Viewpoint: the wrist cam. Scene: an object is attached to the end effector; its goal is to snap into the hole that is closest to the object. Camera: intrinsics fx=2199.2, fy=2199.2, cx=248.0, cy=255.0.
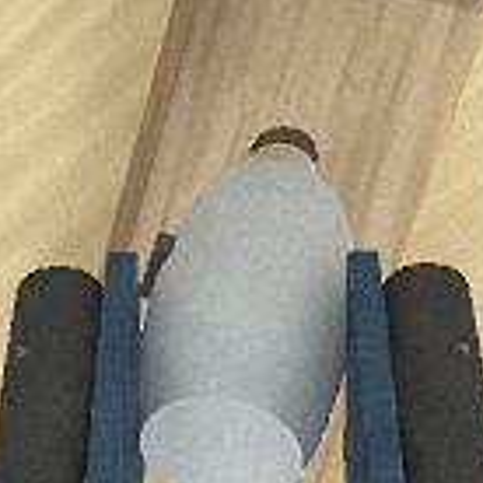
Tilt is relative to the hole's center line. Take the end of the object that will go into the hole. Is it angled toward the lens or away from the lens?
Toward the lens
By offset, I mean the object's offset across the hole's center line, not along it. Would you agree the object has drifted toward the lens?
Yes
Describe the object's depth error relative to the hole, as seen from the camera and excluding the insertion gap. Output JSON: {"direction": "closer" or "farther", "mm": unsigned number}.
{"direction": "closer", "mm": 2.9}
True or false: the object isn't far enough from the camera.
True
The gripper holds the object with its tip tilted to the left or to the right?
The tip is tilted to the right.
